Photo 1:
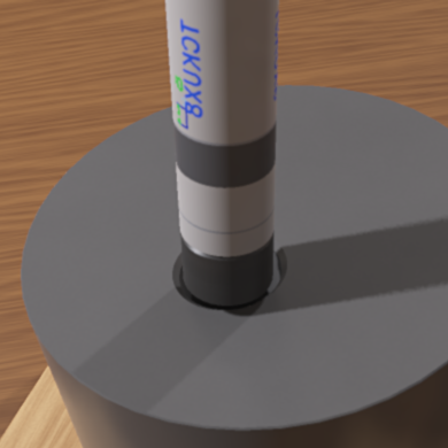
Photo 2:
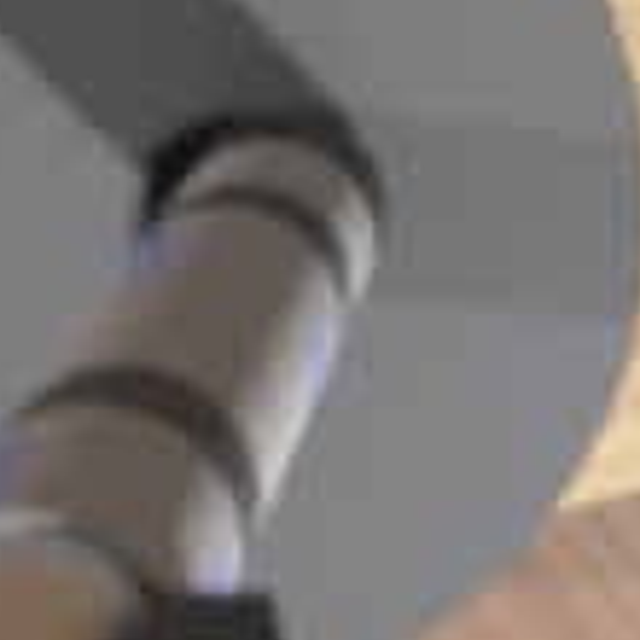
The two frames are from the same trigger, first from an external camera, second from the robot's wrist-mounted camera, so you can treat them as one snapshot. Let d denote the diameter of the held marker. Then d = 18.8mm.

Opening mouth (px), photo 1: (229,267)
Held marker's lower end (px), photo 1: (228,277)
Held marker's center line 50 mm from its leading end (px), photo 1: (224,69)
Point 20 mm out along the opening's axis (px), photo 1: (217,198)
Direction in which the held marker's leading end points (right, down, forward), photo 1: [-0.07, 0.73, 0.68]
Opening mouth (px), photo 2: (247,228)
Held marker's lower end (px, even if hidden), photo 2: (292,203)
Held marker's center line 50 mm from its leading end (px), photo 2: (209,346)
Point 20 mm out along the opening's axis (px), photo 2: (238,293)
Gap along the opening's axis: 2.7 mm
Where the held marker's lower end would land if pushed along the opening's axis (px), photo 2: (292,195)
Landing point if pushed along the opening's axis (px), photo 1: (230,286)

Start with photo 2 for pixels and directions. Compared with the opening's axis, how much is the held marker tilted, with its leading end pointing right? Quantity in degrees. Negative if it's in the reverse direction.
6

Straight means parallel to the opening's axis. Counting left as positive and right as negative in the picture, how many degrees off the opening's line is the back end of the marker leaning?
6°

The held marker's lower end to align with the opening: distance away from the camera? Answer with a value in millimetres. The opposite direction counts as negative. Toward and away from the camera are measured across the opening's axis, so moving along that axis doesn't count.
3.8

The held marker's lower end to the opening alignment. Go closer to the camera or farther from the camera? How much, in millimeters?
Farther, 3.8 mm

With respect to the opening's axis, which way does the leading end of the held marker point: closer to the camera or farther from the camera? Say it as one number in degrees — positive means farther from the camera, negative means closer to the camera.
3
